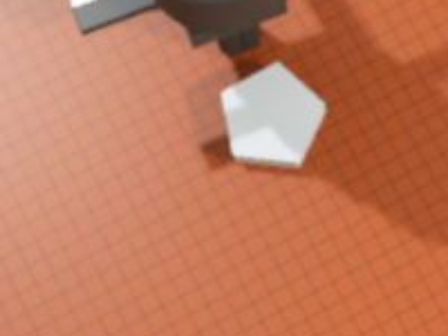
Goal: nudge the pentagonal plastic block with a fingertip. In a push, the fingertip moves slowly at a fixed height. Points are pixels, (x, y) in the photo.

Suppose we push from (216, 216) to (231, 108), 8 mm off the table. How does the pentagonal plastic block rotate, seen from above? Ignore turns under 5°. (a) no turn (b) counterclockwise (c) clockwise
c
